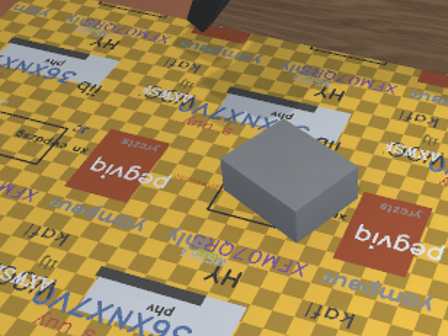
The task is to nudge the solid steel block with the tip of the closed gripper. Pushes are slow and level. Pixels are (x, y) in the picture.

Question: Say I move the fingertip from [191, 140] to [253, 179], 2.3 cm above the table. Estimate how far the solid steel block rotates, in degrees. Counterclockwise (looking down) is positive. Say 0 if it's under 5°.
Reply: 29

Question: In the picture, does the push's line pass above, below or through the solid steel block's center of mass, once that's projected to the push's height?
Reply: Below it

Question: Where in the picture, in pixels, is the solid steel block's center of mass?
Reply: [289, 178]

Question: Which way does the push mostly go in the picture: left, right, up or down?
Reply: right
